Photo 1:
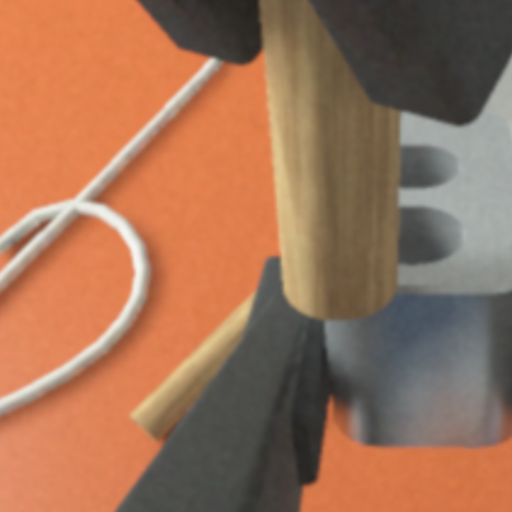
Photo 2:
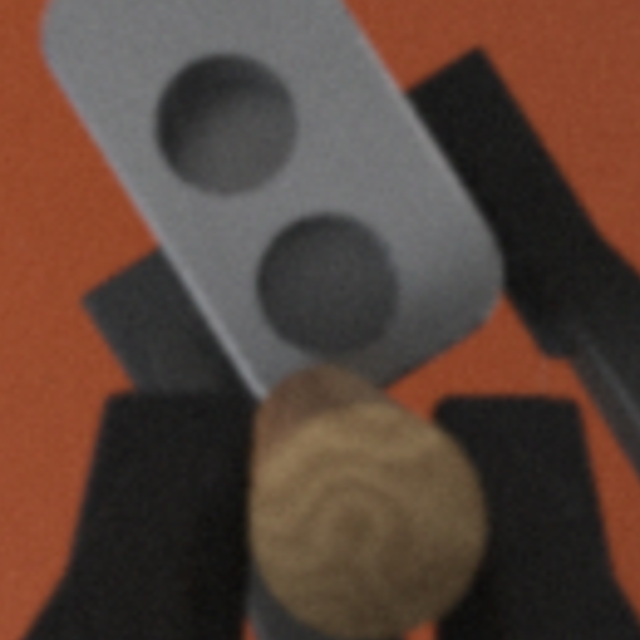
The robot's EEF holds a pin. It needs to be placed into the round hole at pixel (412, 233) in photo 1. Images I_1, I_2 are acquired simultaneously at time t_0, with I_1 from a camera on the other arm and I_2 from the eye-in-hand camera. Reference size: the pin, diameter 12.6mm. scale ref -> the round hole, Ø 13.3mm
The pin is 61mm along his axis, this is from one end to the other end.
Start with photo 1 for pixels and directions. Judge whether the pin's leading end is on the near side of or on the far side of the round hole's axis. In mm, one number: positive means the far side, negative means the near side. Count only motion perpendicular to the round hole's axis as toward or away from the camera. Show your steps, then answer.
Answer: Tip at [341, 282], round hole at [412, 233]
Gap along the axis ≈ 1.0 mm
Pushed straight in, it lands at [341, 289]
Its miss has a component of 52.7 px to the near side
Scale that way ≈ 4.93 px/mm
Offset = 52.7 / 4.93 = 10.7 mm
=> -10.7
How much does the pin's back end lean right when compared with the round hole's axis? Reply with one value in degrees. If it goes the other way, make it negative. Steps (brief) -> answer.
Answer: Tip at [341, 282]
20 mm back along its center line: [335, 121]
If it were straight, that would be at [329, 117]
The difference has a component of 7.1 px right
At about 10.34 px/mm, that's 7.1 / 10.34 = 0.7 mm
Its back end leans asin(0.7 / 20) = 2° that way, so its tip points left
=> 2
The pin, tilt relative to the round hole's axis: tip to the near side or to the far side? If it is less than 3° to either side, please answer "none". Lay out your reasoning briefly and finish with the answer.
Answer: If it were straight, the pin would be seen about 53° from end-on
It's seen about 51° from end-on
Its back end leans 53 - 51 = 2° to the near side, so its tip points to the far side
=> none
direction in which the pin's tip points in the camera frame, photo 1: [-0.03, 0.82, 0.56]
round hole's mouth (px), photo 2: [327, 284]
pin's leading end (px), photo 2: [323, 433]
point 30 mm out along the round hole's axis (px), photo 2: [323, 273]
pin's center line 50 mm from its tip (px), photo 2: [356, 499]
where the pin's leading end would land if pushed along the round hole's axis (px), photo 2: [323, 432]
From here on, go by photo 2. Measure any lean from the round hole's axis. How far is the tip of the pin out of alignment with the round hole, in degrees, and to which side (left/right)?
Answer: 3 degrees, left
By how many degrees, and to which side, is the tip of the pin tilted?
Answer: 3° to the left
